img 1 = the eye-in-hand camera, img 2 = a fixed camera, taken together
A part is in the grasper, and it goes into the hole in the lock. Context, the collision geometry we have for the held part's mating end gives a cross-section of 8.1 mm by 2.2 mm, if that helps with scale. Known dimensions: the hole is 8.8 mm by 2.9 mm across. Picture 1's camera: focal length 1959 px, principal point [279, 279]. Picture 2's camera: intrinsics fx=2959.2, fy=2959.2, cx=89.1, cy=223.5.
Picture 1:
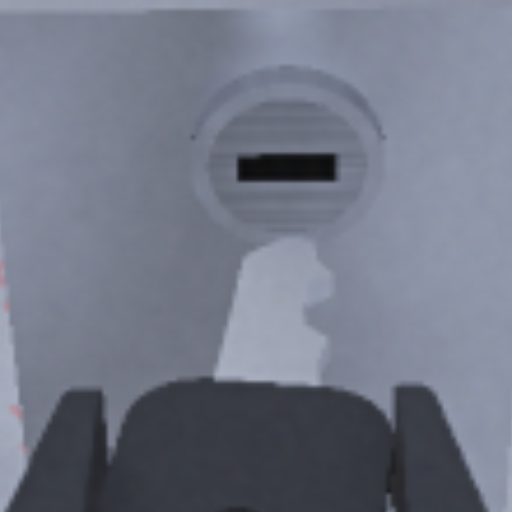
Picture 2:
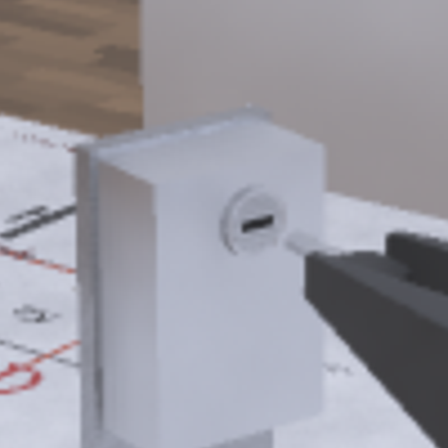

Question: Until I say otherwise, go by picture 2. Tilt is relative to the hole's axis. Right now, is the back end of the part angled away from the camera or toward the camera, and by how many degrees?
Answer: Toward the camera, 6.4 degrees
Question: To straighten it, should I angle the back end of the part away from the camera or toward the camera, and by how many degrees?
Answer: Away from the camera, 6.4 degrees
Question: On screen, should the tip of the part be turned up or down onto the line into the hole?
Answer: down
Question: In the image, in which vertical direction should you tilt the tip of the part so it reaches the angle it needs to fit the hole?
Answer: Down
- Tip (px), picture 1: [298, 249]
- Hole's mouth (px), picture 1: [287, 167]
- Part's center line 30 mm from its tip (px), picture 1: [247, 493]
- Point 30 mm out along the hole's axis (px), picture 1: [289, 382]
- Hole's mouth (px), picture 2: [257, 224]
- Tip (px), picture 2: [294, 236]
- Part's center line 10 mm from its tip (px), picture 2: [315, 248]
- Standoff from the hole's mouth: 13.4 mm
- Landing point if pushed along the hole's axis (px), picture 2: [260, 220]
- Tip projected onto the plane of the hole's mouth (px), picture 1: [297, 161]
